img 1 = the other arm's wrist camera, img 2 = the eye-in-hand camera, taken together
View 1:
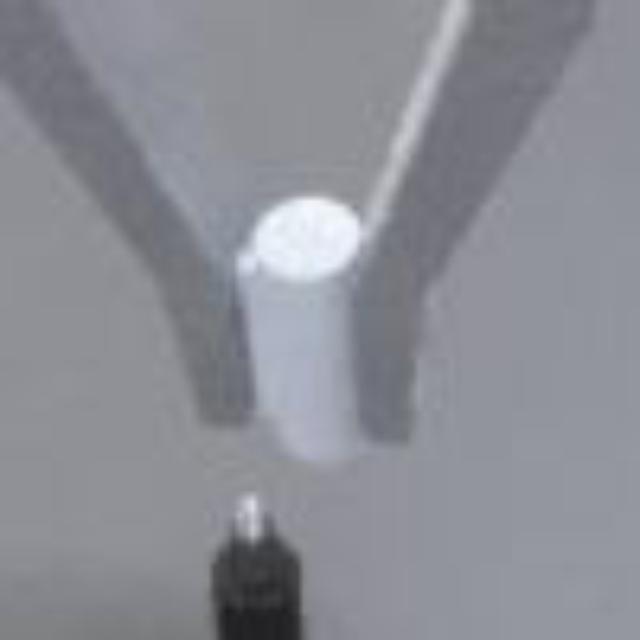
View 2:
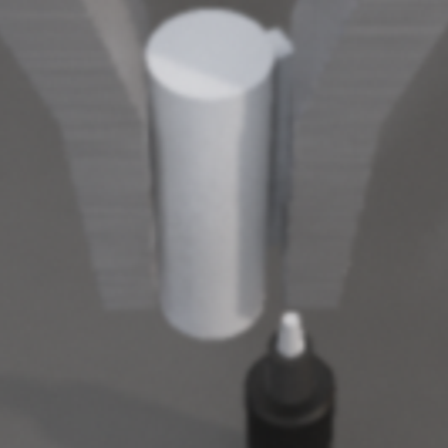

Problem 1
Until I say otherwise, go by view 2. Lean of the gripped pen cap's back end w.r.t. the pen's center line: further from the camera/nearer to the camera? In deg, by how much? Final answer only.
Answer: Further, 3°
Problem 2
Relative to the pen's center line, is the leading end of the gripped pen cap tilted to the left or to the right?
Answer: Left
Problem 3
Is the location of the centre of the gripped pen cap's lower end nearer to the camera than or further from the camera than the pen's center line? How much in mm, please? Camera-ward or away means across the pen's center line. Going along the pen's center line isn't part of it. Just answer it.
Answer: Nearer, 4.8 mm
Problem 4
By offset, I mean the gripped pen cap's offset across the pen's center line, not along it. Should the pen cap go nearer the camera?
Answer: No
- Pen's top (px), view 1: (250, 503)
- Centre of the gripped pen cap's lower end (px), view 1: (326, 427)
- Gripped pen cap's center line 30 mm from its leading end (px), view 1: (308, 256)
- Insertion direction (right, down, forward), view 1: [0.04, 0.60, 0.80]
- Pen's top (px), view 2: (290, 318)
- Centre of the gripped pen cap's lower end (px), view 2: (212, 299)
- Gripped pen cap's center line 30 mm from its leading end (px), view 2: (210, 79)
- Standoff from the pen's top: 10.3 mm
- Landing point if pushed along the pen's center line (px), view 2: (216, 355)
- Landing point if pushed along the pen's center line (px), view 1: (327, 480)
